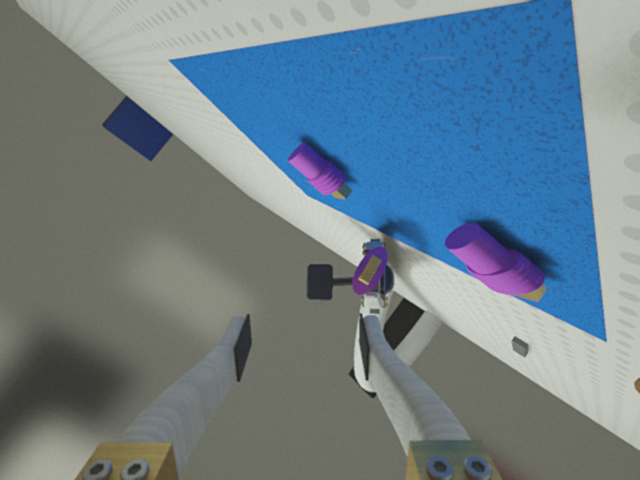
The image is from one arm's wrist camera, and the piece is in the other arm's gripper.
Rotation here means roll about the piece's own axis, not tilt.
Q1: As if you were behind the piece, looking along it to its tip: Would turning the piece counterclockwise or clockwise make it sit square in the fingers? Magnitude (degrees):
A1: 30° clockwise
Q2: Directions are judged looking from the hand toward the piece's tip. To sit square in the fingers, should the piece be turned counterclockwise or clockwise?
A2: clockwise
